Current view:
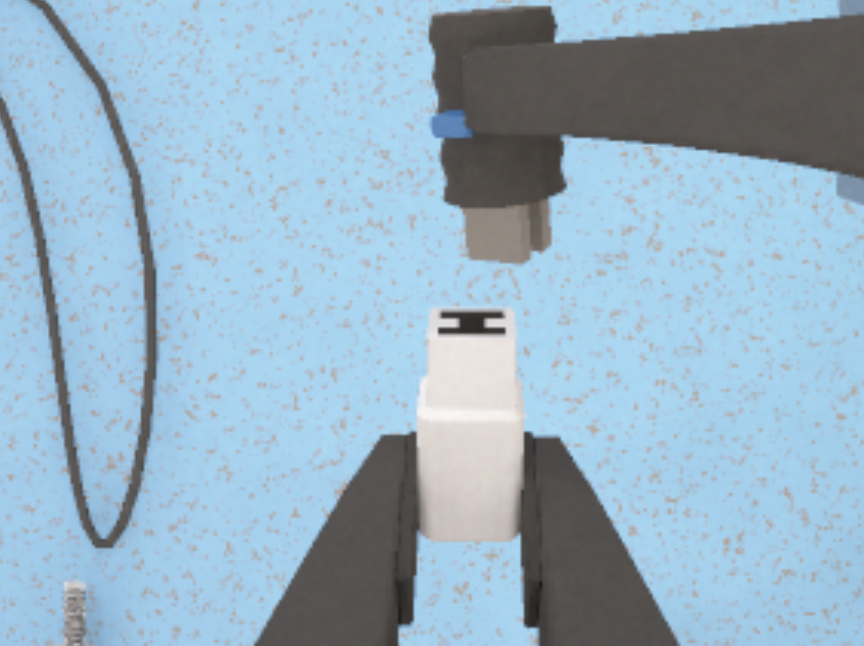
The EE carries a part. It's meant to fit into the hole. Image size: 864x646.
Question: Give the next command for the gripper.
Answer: Swing the part's back end 5 degrees right, pivoting on its tip. Twist it 31 degrees counterclockwise, as seen from its back end. Move the part 5 mm left and 9 mm towards the camera. Then slide it straight in.
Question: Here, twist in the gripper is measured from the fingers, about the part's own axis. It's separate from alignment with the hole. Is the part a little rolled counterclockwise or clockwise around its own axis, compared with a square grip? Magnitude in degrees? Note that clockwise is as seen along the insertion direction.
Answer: clockwise, 31 degrees
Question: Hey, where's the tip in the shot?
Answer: (510, 253)
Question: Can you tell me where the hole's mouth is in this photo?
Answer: (471, 322)
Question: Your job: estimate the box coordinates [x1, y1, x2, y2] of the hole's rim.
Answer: [437, 310, 505, 335]
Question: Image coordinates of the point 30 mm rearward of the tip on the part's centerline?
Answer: (494, 45)
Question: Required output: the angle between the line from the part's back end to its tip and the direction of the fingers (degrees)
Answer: 93 degrees
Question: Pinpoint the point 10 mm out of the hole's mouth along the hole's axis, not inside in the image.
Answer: (472, 253)
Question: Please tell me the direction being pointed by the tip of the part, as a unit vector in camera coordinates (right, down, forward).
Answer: [0.08, 0.92, 0.38]
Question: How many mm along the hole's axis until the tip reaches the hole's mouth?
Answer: 8 mm
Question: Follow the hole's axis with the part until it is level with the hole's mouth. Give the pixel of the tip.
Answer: (508, 302)
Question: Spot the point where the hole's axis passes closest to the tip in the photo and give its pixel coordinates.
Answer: (472, 271)
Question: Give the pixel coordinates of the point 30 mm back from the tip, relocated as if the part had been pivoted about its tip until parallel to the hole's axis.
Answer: (515, 44)
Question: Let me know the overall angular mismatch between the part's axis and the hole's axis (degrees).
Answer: 5 degrees
